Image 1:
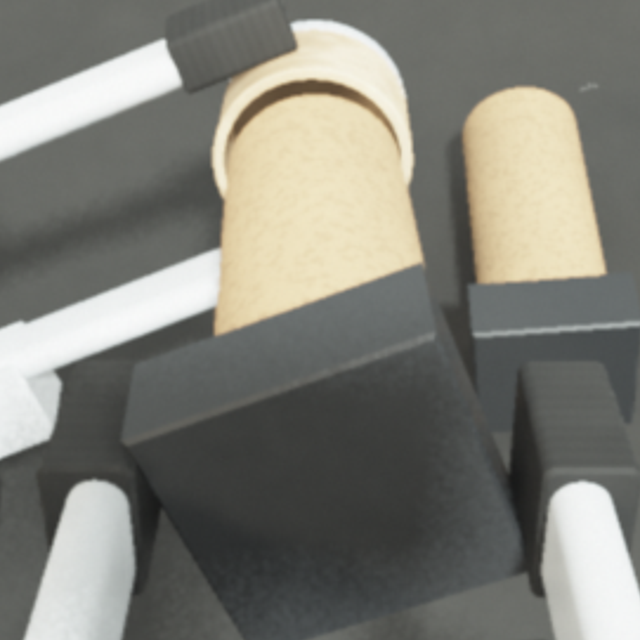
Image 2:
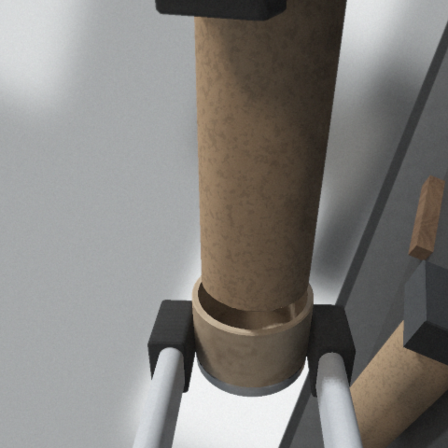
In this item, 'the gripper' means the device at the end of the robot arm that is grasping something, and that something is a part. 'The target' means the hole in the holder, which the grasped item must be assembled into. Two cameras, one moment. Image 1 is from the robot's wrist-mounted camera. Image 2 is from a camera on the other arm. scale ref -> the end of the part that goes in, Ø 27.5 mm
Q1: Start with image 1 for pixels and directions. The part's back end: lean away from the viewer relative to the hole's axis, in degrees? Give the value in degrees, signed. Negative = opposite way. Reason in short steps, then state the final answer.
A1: Tip at (314,173)
50 mm back along its center line: (326,345)
If it were straight, that would be at (307,344)
The difference has a component of 0.2 px away from the viewer
At about 6.82 px/mm, that's 0.2 / 6.82 = 0.0 mm
Its back end leans asin(0.0 / 50) = 0° that way
Answer: 0
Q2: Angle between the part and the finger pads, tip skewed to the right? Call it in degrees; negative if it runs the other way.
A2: -3
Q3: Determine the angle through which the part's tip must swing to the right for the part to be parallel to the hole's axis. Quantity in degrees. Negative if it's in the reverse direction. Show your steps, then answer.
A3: Tip at (314,173)
50 mm back along its center line: (326,345)
If it were straight, that would be at (307,344)
The difference has a component of 18.6 px to the right
At about 8.13 px/mm, that's 18.6 / 8.13 = 2.3 mm
Its back end leans asin(2.3 / 50) = 3° that way, so its tip points to the left
Answer: +3
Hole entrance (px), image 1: (312,163)
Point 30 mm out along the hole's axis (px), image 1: (308,252)
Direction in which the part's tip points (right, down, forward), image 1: [-0.02, -0.52, 0.86]
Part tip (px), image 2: (254,281)
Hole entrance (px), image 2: (252,291)
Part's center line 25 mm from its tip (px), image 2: (259,192)
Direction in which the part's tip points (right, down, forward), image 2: [-0.03, 0.81, 0.58]
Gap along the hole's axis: 3.1 mm
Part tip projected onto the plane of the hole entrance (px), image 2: (254,291)
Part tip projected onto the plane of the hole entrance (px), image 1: (314,165)
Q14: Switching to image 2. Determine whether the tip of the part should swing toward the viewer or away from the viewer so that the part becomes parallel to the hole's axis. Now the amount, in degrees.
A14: 2° away
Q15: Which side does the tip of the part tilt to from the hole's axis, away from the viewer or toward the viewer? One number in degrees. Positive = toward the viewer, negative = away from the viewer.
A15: +2
